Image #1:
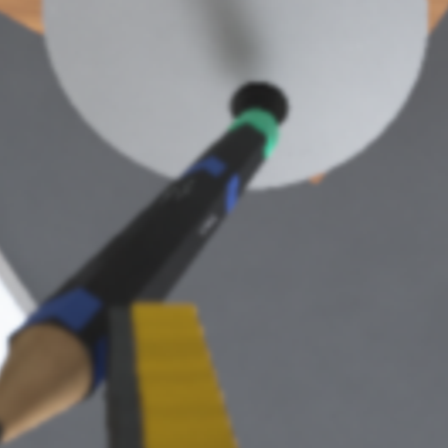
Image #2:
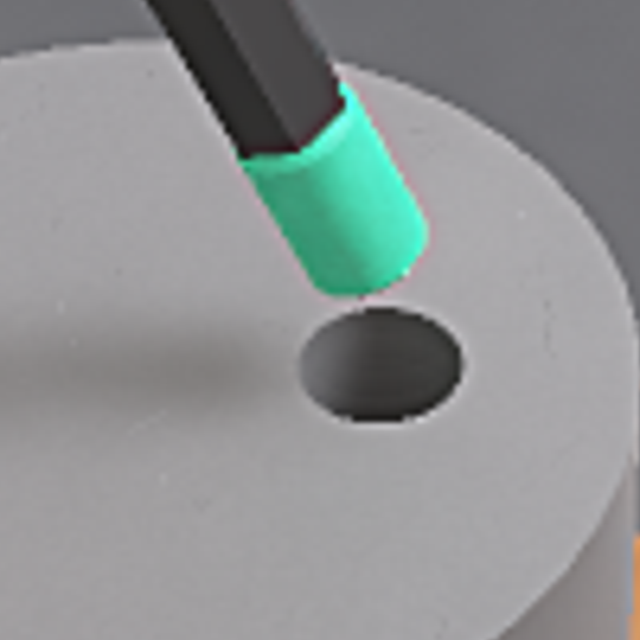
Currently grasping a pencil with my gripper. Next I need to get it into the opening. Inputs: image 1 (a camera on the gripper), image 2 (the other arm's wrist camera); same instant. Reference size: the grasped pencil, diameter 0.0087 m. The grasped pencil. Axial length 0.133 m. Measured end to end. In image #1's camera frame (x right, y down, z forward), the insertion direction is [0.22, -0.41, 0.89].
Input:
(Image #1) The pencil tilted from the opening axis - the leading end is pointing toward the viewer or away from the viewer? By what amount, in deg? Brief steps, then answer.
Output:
Leading end at [256, 132]
50 mm back along its center line: [204, 193]
If it were straight, that would be at [236, 307]
The difference has a component of 95.9 px toward the viewer
At about 5.57 px/mm, that's 95.9 / 5.57 = 17.2 mm
Its rear end leans asin(17.2 / 50) = 20° that way, so its leading end points away from the viewer
=> Away, 20°
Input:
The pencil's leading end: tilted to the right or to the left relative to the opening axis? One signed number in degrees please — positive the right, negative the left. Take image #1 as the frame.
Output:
7
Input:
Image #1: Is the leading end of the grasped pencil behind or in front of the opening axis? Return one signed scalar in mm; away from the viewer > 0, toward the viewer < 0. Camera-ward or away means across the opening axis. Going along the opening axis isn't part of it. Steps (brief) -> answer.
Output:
Image #1: leading end at [256, 132], opening at [259, 107]
Image #2: leading end at [373, 260], opening at [380, 364]
Let g be the gap along the axis, d the offset away from image #1's camera, and s the offset to the right in image #1
s ≈ 0.0 mm
In image #1 it looks 4.7 mm out along the axis: 0.49 g + 0.87 d = 4.7
In image #2 it looks 7.0 mm out along the axis: 0.72 g - 0.29 d + 0.63 s = 7.0
Solving: g = 9.7 mm, d = -0.1 mm
=> -0.1
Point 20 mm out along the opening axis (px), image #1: [253, 163]
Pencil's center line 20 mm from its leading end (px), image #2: [243, 37]
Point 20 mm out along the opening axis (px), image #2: [368, 142]
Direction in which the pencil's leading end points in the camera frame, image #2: [0.35, 0.60, 0.71]
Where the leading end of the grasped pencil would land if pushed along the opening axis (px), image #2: [379, 364]
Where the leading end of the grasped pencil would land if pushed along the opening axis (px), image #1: [259, 107]
